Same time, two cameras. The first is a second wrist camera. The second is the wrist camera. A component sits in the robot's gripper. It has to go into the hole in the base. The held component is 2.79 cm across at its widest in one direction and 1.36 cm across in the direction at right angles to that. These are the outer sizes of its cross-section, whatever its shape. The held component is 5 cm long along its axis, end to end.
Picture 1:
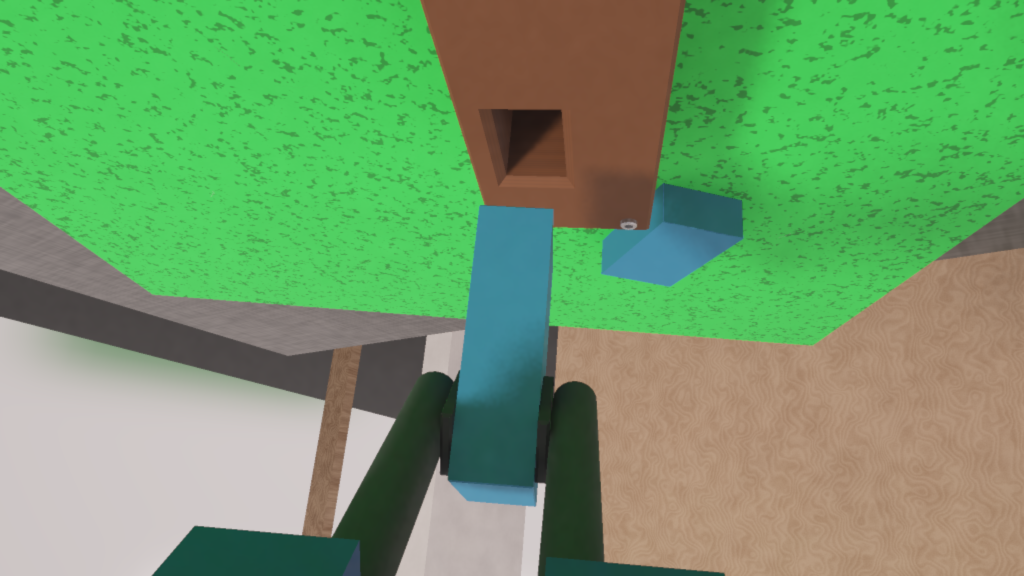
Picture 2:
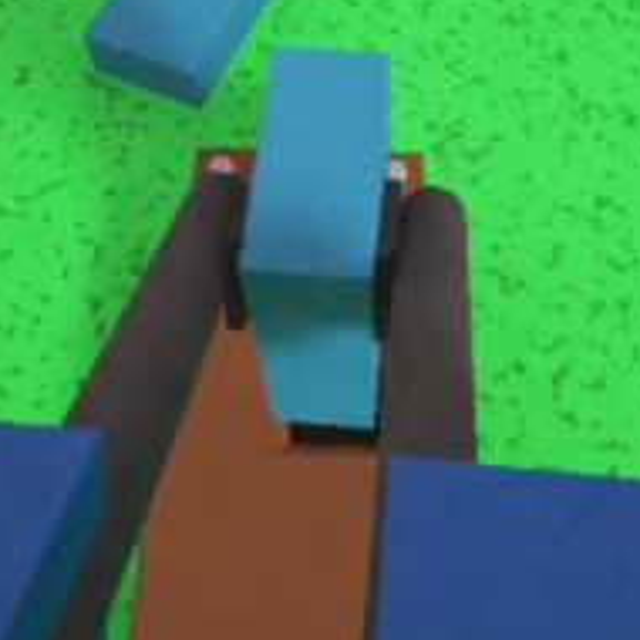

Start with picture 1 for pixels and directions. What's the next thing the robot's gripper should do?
Swing the component's rear end 2° to the far side, pivoting on its tip. Turn it 3° counterclockwise, as seen from its rear end. Move the component 0.8 mm right and 5.5 mm to the far side. Then guide it straight in.

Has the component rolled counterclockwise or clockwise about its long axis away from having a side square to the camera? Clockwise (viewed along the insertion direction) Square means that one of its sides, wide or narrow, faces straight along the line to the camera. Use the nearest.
Counterclockwise
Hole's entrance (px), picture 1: (530, 152)
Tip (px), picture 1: (519, 239)
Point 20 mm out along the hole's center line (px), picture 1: (523, 235)
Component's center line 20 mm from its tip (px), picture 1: (510, 334)
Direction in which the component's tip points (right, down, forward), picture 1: [0.09, -0.92, 0.38]
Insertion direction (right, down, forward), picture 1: [0.08, -0.93, 0.35]
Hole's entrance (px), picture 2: (338, 352)
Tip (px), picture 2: (333, 326)
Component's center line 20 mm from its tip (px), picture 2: (328, 268)
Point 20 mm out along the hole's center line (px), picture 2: (334, 300)
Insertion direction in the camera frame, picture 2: [0.02, 0.62, 0.79]
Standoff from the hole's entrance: 23.4 mm
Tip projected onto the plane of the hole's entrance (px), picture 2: (337, 386)
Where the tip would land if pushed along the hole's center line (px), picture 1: (528, 138)
